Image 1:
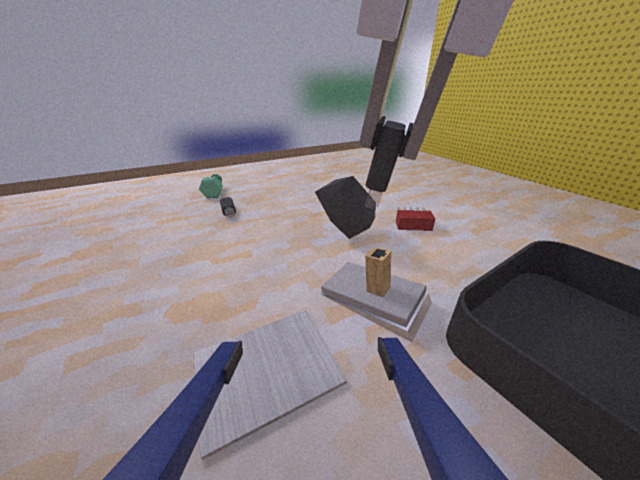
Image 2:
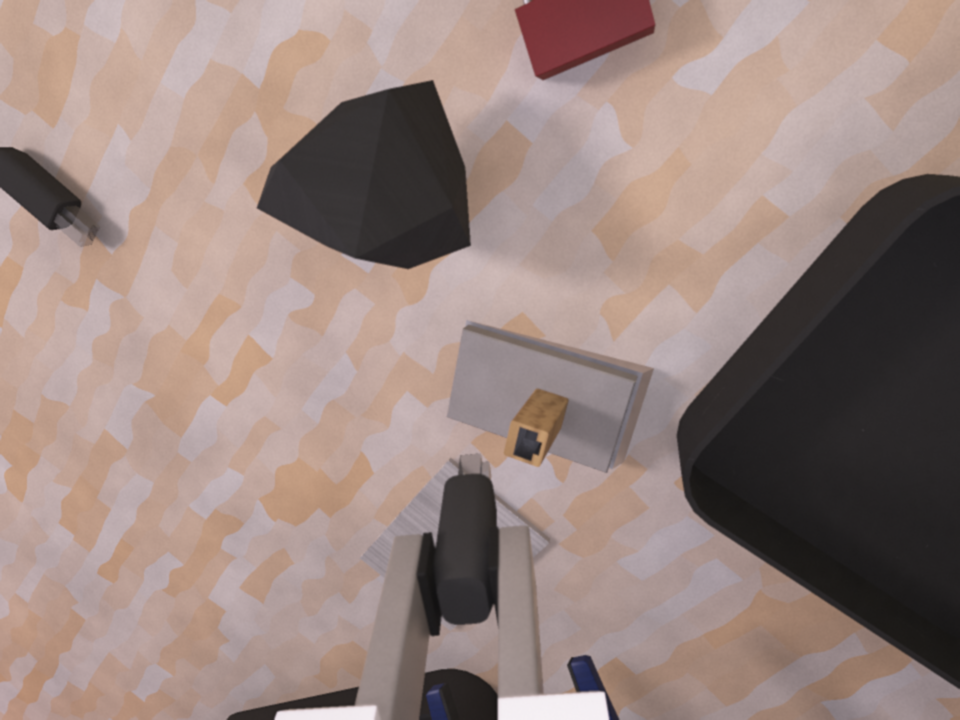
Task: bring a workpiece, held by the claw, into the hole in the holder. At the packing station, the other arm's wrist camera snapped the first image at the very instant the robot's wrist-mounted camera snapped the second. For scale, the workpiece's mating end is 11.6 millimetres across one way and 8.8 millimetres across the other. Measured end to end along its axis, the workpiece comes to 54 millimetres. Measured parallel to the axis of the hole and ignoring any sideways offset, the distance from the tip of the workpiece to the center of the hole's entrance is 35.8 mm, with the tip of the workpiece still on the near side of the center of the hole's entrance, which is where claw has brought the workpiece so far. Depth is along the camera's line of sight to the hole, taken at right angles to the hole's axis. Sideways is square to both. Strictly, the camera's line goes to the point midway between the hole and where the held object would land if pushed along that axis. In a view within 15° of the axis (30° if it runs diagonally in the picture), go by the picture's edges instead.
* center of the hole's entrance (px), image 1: (378, 253)
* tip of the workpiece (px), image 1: (370, 203)
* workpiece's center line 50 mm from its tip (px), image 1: (393, 131)
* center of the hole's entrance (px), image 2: (525, 444)
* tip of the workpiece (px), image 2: (473, 469)
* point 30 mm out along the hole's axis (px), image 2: (499, 484)
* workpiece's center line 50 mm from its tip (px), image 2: (464, 590)
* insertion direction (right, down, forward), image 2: [0.35, -0.31, 0.89]
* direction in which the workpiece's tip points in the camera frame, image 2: [0.03, -0.42, 0.91]
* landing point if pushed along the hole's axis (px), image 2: (507, 423)
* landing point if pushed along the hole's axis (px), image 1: (371, 247)

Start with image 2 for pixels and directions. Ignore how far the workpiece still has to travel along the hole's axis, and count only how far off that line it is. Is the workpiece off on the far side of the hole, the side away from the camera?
No

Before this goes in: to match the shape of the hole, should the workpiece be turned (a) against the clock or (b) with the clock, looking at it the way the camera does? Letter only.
b

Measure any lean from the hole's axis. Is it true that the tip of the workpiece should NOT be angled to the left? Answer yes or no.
yes

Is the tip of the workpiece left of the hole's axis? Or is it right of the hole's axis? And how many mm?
left, 9.6 mm

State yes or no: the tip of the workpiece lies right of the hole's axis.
no

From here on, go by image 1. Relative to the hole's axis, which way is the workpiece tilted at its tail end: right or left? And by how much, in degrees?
right, 16°

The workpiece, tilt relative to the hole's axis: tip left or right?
left

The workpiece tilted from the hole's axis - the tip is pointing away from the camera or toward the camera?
away

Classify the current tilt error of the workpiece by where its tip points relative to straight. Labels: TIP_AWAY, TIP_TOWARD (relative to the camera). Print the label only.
TIP_AWAY

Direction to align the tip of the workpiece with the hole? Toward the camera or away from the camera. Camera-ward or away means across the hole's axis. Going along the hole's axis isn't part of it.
toward

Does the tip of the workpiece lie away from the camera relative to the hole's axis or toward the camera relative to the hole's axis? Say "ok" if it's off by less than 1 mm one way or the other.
away
